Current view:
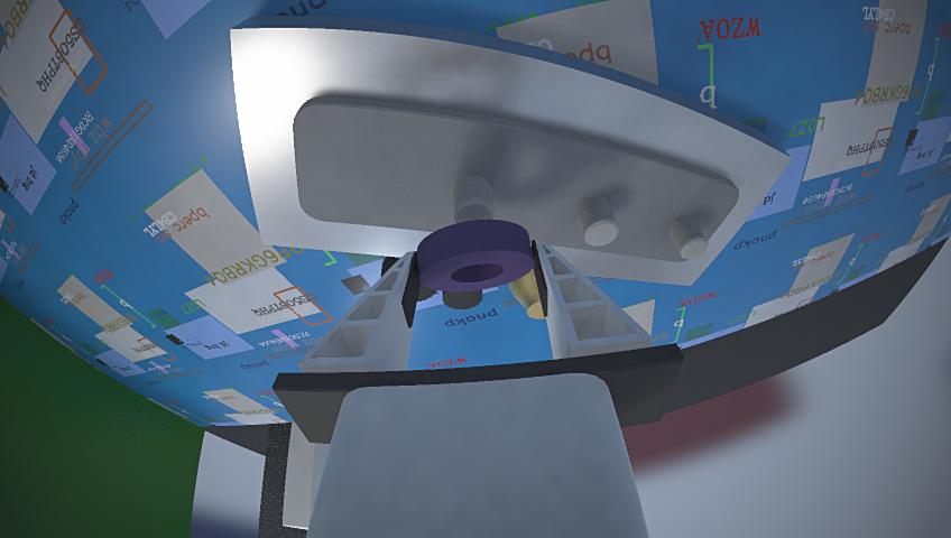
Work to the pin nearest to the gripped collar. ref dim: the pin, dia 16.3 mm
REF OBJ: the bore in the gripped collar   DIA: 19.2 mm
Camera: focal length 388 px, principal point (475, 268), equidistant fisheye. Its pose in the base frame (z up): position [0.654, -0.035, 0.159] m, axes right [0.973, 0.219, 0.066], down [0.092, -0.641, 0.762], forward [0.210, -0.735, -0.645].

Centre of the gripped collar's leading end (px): (473, 245)
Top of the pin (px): (474, 217)
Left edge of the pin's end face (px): (457, 219)
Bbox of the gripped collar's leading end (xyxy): [416, 219, 528, 266]
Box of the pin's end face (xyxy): [457, 204, 492, 230]
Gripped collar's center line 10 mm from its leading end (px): (477, 271)
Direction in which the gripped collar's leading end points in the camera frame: [-0.14, -0.93, 0.34]
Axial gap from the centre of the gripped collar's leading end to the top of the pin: 15.7 mm
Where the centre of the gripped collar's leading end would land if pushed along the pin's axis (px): (470, 216)
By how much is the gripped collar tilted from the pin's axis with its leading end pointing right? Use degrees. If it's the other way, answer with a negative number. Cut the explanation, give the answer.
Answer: -3.1
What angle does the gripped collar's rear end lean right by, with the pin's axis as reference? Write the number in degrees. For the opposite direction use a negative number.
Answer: 3.1
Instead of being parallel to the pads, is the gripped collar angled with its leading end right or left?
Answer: Left
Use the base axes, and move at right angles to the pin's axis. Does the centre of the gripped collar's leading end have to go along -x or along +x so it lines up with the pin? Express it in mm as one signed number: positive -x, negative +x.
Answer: -1.7
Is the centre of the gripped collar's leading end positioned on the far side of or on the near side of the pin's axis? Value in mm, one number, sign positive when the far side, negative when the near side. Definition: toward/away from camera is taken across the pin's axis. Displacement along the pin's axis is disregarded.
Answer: -0.6
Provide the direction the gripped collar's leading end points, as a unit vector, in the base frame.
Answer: [-0.15, 0.32, -0.94]
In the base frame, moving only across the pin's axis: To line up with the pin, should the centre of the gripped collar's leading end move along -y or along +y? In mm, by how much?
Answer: 0.1 mm -y
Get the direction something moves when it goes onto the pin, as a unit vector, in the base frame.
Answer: [0.00, 0.00, -1.00]
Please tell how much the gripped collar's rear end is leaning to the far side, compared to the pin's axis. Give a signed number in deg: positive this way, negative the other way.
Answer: 20.5
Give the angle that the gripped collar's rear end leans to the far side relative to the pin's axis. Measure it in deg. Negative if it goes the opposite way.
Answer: 20.5
